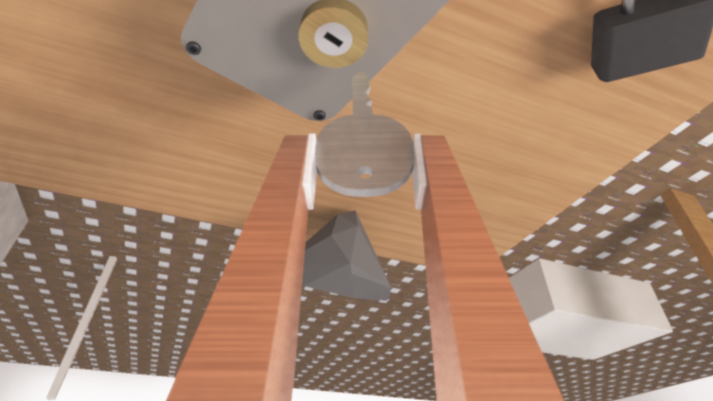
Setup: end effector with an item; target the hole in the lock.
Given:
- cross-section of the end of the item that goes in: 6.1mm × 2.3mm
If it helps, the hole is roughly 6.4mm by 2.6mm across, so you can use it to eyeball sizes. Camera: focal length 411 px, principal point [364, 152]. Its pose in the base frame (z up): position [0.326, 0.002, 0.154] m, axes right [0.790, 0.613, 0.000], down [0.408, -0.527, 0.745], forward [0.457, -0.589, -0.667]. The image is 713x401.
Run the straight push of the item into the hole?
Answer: No. Twist the item 37.8° clockwise, as seen from its rear end. Shift the item 10 mm left and 11 mm closer to the camera. Then guide it straight in.
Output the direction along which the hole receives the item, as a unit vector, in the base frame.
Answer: [0.00, 0.00, -1.00]
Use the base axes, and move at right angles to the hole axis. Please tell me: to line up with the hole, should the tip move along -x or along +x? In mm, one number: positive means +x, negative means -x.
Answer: -14
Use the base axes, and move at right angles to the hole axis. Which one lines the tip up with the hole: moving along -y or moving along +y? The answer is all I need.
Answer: +y
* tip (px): [361, 74]
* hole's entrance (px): [333, 39]
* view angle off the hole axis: 33.1°
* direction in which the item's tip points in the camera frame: [-0.03, -0.76, 0.65]
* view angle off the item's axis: 39.1°
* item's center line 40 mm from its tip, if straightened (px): [360, 165]
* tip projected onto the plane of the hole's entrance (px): [361, 68]
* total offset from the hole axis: 14 mm
